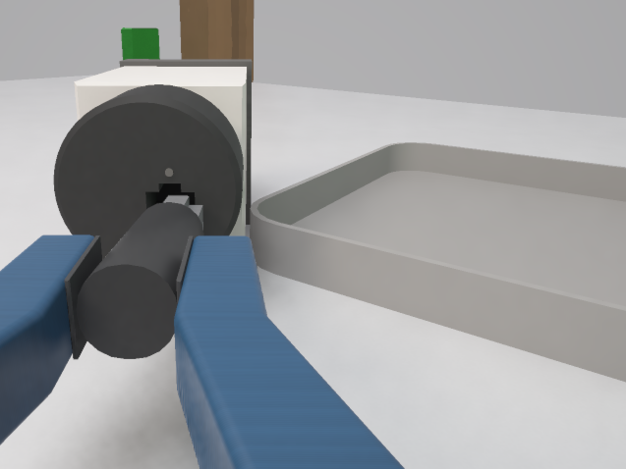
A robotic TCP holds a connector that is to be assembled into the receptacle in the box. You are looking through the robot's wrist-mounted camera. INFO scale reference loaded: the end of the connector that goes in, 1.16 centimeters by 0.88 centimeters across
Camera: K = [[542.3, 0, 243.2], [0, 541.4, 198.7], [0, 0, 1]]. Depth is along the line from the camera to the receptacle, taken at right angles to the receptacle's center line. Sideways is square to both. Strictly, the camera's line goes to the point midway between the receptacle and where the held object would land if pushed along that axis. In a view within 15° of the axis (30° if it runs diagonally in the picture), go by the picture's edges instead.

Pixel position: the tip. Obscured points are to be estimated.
(179, 217)

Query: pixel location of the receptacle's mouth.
(170, 205)

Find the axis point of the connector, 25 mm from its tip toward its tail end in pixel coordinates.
(162, 247)

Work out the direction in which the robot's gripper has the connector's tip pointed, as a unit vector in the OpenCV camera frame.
[0.01, -0.20, 0.98]

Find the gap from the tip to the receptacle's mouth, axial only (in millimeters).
2

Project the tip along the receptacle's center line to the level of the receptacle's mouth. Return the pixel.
(180, 214)

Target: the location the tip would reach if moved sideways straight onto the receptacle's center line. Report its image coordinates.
(169, 208)

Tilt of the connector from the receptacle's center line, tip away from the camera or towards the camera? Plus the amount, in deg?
5° away

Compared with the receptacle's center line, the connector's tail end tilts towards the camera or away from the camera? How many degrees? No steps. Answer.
5° towards

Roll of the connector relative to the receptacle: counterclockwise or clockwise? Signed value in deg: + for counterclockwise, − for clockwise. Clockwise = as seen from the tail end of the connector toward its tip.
0

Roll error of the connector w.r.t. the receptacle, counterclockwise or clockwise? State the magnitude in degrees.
0°

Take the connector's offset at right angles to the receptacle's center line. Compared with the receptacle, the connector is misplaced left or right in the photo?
Right

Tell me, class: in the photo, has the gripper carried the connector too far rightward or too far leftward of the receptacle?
It has carried it too far rightward.

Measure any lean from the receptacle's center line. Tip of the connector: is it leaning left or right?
Right.

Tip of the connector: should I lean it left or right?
Left.

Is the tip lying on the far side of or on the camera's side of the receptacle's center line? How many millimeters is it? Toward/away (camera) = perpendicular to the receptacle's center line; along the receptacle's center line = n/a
1 mm to the far side

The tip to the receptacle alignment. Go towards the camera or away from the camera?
Towards
